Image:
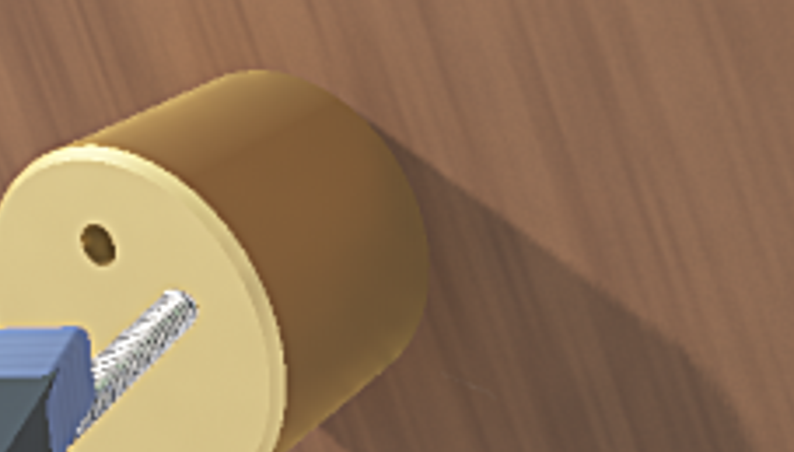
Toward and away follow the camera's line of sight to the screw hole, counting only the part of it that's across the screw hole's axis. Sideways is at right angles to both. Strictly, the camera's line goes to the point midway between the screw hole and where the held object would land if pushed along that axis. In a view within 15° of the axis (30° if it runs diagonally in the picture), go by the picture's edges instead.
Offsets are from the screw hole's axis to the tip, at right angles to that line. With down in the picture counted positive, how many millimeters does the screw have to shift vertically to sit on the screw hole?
-14.0 mm
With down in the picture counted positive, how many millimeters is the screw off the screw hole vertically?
14.0 mm
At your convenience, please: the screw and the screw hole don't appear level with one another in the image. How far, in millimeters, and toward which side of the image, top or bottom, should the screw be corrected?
Toward the top, 14.0 mm
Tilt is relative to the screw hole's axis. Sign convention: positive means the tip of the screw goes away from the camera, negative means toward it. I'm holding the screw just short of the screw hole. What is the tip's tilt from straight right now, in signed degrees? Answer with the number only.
11
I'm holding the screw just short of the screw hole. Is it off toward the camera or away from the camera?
It's off toward the camera.
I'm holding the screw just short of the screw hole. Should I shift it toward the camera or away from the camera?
I should shift it away from the camera.
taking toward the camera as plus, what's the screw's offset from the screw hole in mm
+21.2 mm
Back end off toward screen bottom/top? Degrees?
Toward screen bottom, 7°
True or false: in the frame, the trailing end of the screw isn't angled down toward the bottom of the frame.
False
